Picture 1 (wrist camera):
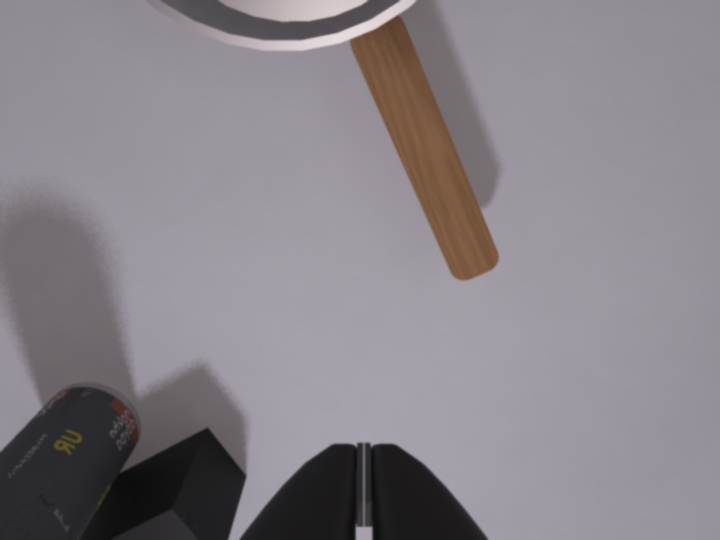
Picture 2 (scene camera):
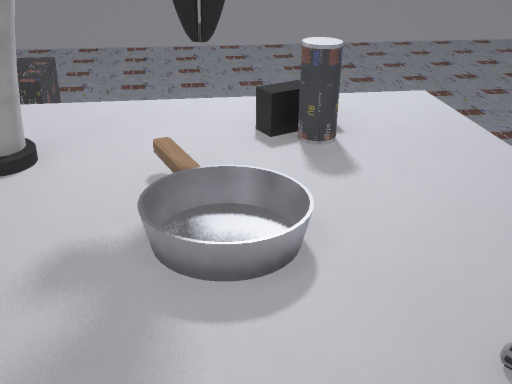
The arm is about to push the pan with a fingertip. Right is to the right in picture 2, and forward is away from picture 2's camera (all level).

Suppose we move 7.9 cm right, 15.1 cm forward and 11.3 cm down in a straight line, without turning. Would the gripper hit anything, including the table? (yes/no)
yes
